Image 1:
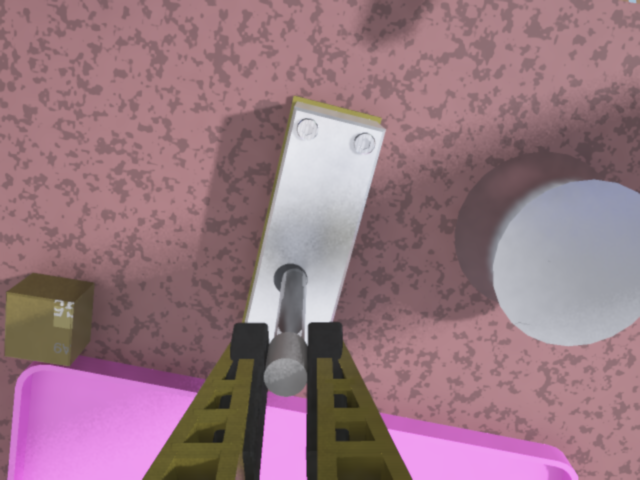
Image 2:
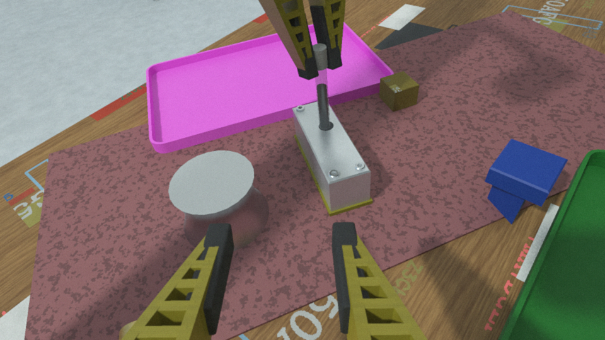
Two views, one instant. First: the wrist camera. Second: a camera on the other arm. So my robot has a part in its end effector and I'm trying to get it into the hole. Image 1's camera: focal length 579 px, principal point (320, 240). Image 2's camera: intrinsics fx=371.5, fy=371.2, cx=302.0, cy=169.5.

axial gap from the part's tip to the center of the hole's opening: 0 mm
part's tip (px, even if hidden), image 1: (294, 279)
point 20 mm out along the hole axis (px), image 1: (287, 303)
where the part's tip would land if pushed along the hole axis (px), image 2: (324, 126)
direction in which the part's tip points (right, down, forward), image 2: [0.10, 0.69, 0.72]
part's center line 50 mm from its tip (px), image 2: (320, 66)
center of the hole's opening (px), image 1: (290, 279)
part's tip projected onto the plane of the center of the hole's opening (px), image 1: (294, 278)
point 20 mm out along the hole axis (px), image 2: (324, 103)
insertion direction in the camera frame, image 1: [-0.01, -0.28, 0.96]
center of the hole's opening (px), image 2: (326, 125)
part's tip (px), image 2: (324, 126)
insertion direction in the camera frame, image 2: [0.10, 0.69, 0.72]
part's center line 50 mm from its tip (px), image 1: (288, 349)
